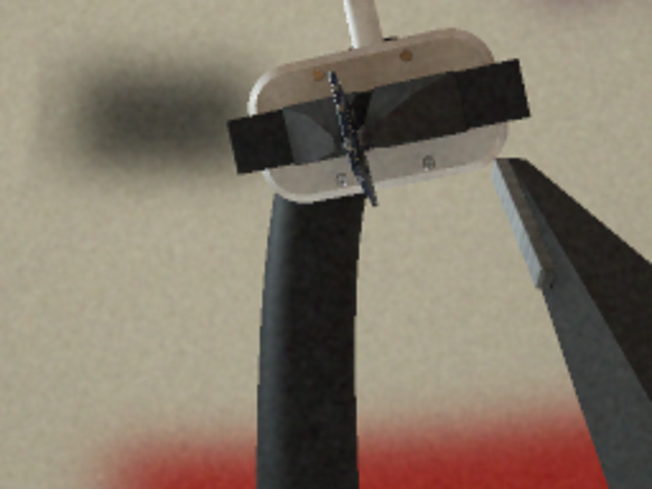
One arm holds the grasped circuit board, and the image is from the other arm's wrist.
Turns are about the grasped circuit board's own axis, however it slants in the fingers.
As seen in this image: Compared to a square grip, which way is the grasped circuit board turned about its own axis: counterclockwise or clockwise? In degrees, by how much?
Counterclockwise, 4°

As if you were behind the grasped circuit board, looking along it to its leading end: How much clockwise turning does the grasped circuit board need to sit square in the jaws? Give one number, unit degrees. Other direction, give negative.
-4

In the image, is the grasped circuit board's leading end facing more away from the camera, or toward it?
Toward
